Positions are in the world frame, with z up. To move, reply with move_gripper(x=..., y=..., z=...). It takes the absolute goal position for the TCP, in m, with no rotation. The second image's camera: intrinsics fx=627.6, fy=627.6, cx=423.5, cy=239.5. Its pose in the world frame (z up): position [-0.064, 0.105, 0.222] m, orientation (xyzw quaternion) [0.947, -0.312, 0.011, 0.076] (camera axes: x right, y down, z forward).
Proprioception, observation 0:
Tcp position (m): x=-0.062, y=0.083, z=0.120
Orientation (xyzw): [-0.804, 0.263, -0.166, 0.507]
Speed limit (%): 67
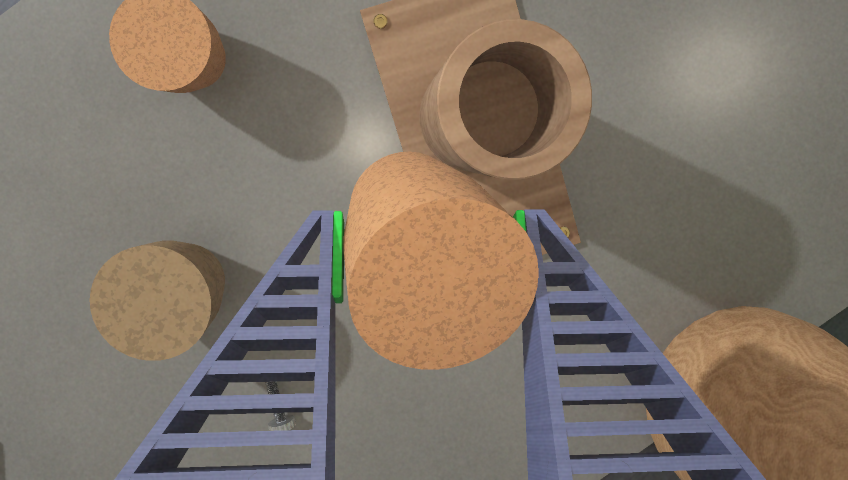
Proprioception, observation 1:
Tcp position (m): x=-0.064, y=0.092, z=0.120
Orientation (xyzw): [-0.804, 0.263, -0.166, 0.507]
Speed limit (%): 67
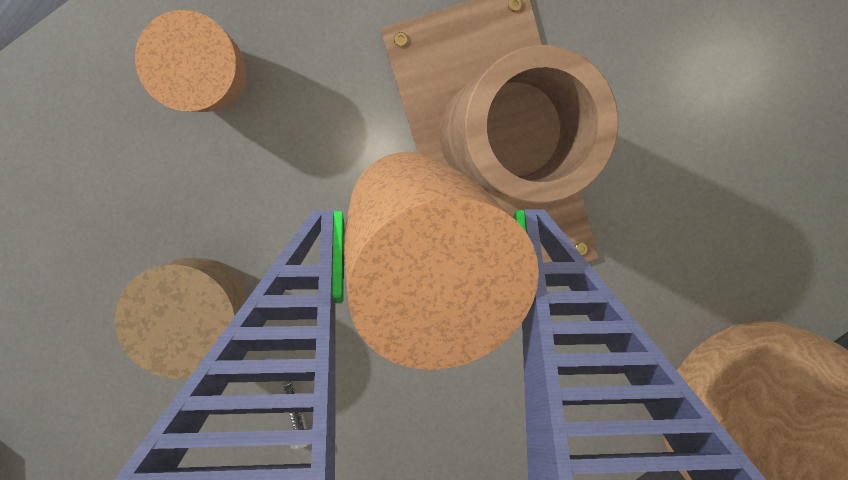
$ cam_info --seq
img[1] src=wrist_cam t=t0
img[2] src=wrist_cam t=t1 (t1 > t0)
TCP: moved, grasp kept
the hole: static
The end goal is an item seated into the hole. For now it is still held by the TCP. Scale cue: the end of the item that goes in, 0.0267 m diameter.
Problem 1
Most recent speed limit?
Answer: 67%
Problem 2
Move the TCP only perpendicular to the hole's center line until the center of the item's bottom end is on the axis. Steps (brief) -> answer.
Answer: Now at x=-0.064, y=0.092, z=0.120
Move by x=0.037, y=-0.007, z=0.000
x: -0.064 + 0.037 = -0.027
y: 0.092 - 0.007 = 0.085
z: 0.120 + 0.000 = 0.120
Final answer: move_gripper(x=-0.027, y=0.085, z=0.120)
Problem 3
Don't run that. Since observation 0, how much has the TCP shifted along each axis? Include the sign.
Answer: x=-0.002, y=0.009, z=0.000
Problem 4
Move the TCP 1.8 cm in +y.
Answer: move_gripper(x=-0.064, y=0.110, z=0.120)
